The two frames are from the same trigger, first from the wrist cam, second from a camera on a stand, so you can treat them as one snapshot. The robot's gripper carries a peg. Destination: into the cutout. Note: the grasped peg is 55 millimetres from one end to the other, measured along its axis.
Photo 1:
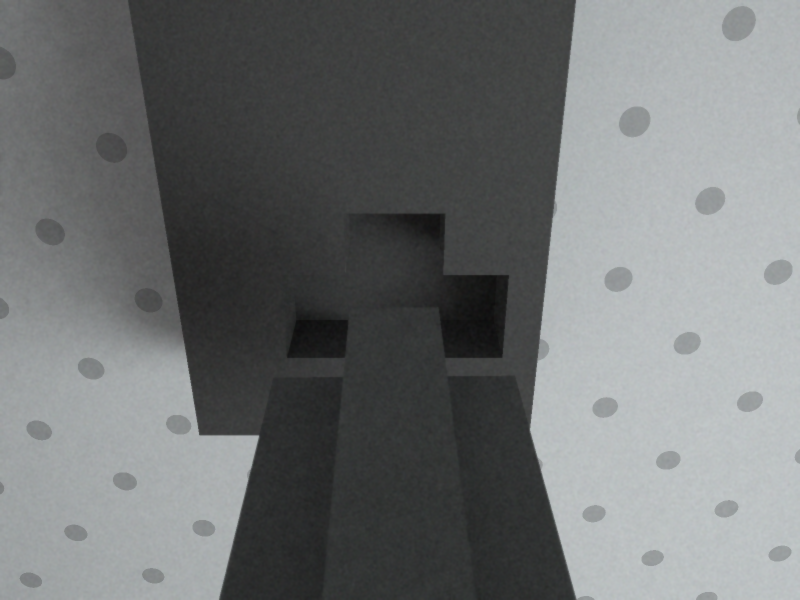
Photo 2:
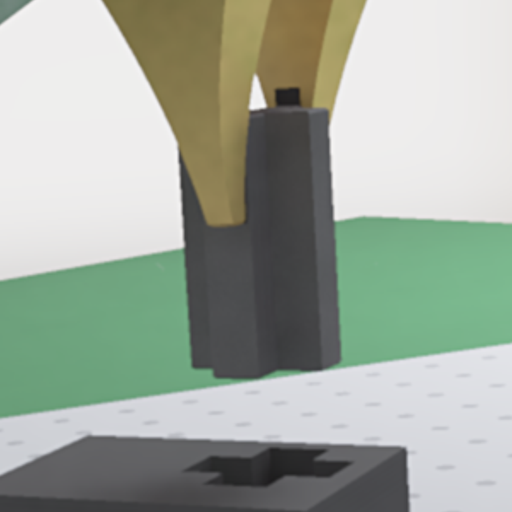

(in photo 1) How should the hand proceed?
It's lined up and straight, so guide it straight in.

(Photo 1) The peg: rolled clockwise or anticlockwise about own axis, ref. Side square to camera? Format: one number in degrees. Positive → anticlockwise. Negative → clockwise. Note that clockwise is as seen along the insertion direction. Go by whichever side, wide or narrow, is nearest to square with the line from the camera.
0
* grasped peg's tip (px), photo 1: (394, 407)
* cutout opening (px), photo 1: (394, 317)
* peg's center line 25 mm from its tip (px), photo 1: (396, 555)
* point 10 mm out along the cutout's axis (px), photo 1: (394, 351)
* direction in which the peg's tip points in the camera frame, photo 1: [-0.01, -0.47, 0.88]
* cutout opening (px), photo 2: (268, 466)
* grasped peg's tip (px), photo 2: (266, 366)
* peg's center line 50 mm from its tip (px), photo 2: (252, 134)
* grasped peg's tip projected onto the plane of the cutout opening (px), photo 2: (272, 466)
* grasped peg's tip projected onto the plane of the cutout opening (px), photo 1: (395, 323)

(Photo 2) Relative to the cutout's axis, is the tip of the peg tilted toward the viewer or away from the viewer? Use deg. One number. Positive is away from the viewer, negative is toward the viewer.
-1
